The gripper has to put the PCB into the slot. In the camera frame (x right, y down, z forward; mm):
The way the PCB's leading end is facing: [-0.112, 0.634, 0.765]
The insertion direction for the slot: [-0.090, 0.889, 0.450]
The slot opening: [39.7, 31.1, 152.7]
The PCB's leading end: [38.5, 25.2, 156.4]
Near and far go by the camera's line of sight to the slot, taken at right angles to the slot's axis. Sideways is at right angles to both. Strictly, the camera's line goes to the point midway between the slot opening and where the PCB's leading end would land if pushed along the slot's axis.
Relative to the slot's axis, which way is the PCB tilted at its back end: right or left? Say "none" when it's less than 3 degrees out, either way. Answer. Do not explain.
right
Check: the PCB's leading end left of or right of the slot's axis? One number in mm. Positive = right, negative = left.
-3.6
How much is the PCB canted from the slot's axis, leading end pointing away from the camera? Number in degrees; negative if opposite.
+21
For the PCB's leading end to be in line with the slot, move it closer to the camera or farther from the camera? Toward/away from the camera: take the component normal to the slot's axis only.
closer
